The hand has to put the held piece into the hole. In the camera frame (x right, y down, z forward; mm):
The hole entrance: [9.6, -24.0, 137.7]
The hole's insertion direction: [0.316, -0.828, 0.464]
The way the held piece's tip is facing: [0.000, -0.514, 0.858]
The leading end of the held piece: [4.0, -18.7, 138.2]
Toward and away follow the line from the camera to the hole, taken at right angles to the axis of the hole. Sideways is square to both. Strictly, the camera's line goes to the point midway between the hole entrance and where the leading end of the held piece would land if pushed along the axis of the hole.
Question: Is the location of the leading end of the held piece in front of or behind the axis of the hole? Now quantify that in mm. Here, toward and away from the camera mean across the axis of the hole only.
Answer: 3.7 mm behind
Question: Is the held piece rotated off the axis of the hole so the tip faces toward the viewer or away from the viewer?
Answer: Away
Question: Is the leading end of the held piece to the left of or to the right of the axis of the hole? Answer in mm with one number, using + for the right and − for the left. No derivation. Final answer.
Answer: -3.3
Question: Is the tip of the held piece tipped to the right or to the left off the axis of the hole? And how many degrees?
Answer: 10° left
